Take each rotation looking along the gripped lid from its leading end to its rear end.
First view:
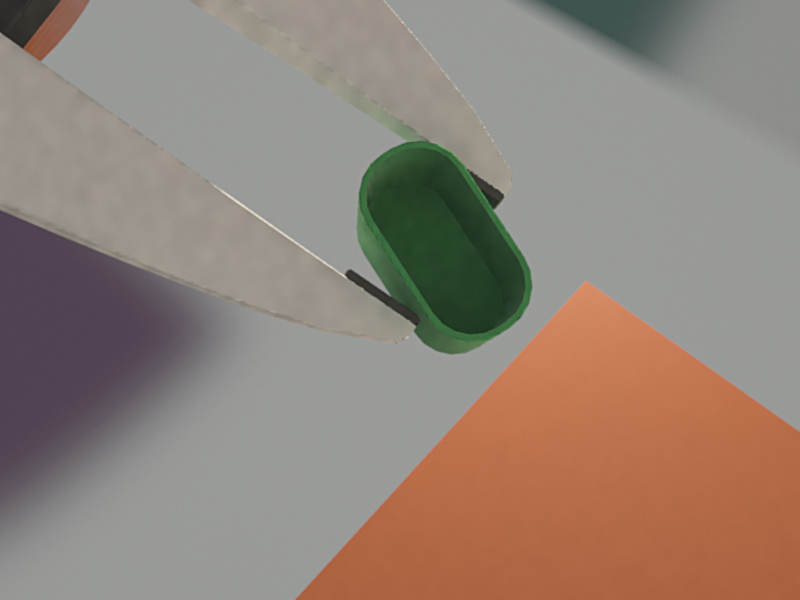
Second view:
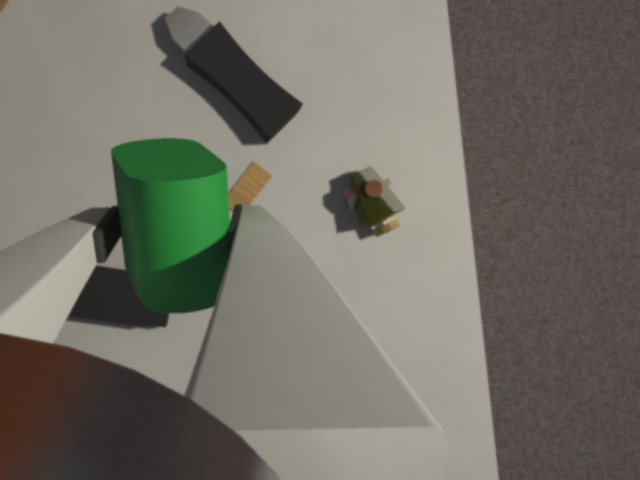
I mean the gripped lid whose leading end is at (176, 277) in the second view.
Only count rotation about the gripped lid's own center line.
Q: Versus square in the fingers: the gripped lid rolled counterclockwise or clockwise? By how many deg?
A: 23 deg clockwise

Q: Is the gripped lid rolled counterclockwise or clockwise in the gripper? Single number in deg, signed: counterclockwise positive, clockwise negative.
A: -23
